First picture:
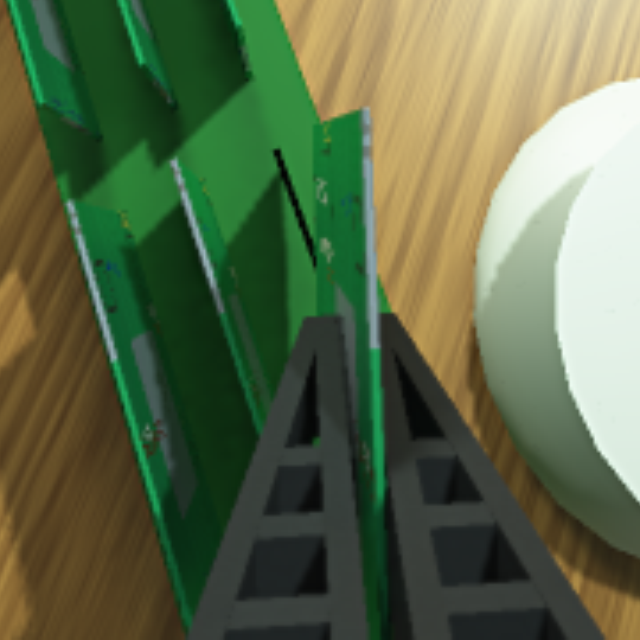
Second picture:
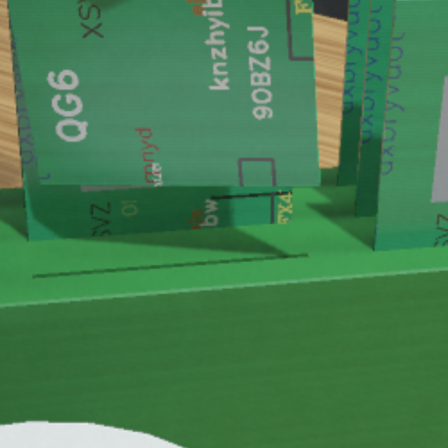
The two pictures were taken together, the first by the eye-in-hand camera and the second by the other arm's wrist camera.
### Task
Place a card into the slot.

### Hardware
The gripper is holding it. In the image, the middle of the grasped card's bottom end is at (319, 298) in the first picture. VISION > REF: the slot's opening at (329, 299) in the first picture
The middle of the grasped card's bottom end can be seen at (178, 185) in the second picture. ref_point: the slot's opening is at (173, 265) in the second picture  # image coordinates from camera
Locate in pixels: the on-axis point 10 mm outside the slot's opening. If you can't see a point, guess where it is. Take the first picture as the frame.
(331, 301)
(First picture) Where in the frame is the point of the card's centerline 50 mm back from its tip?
(344, 353)
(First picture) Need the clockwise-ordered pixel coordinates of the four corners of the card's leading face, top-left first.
(312, 133), (317, 133), (326, 478), (320, 479)
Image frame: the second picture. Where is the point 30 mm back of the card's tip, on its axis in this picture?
(161, 33)
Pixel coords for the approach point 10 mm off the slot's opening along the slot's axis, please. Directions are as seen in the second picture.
(172, 220)
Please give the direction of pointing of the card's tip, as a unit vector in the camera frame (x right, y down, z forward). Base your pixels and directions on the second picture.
[0.05, 0.81, 0.58]
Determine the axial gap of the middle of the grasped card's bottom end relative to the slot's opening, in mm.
16.4 mm
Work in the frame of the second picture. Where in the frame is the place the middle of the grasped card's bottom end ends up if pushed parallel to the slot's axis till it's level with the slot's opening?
(179, 260)
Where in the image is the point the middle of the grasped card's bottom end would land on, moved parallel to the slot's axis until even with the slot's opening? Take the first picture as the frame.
(316, 295)
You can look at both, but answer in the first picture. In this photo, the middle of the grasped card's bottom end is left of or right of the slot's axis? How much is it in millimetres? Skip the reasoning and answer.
left, 2.3 mm
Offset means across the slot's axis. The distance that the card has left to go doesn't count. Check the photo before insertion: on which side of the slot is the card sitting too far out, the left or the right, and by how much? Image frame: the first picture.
The left, 2.3 mm
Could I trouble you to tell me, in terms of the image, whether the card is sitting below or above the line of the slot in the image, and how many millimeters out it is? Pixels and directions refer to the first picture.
Above, 0.7 mm
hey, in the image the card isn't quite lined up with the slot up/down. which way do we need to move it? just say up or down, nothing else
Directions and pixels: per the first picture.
down
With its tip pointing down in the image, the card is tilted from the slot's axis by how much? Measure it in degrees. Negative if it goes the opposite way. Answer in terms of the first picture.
-5
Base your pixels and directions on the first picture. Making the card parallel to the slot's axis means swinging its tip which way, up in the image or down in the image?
down
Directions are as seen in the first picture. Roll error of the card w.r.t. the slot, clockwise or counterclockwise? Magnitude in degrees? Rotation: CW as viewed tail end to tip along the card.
clockwise, 20°
